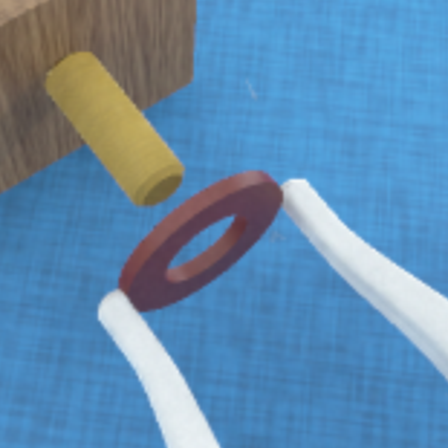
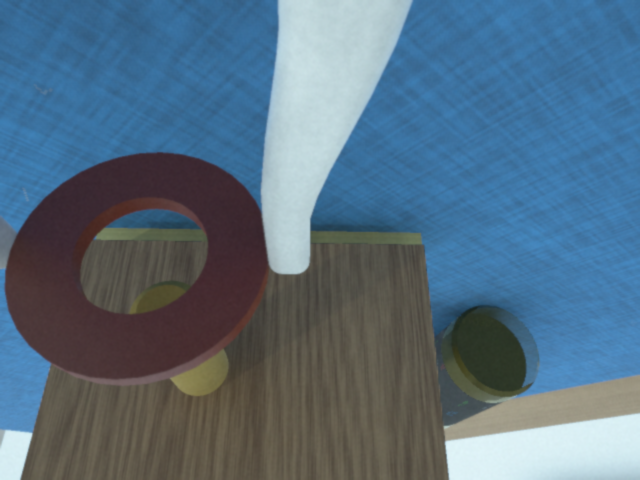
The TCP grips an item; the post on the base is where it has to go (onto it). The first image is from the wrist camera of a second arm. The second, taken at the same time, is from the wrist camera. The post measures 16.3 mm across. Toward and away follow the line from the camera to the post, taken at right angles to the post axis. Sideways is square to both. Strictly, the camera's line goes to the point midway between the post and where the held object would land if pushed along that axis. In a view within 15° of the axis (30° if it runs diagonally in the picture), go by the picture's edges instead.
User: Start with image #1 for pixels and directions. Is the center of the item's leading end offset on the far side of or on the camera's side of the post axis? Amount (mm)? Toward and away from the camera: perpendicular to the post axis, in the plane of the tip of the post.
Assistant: Far side, 4.6 mm

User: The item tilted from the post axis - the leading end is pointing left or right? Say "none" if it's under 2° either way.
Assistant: none
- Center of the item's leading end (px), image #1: [196, 236]
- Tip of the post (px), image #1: [163, 190]
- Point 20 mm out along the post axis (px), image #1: [208, 248]
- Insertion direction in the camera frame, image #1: [-0.58, -0.73, 0.38]
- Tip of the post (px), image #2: [164, 310]
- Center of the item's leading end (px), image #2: [146, 262]
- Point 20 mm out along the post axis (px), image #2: [138, 269]
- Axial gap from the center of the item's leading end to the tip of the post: 13.8 mm
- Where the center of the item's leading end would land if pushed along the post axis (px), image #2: [163, 291]
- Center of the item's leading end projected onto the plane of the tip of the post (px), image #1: [165, 197]
